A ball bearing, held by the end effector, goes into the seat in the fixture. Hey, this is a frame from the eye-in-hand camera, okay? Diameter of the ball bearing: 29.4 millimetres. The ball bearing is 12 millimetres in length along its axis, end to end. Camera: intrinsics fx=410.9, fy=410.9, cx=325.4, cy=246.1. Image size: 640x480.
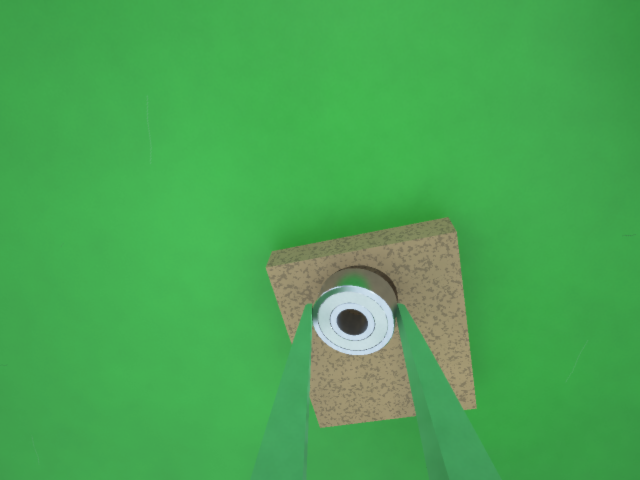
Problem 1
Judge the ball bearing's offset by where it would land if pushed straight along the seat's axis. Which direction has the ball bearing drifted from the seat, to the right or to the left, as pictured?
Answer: It has drifted to the left.

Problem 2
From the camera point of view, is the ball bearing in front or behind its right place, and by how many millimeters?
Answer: In front, 1.3 mm

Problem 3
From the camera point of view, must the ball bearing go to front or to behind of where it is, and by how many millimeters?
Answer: To behind, 1.3 mm

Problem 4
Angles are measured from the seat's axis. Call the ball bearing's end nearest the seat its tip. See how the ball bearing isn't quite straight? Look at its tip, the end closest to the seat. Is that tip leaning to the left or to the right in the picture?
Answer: Right

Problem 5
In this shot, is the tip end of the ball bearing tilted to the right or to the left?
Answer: It's tilted to the right.
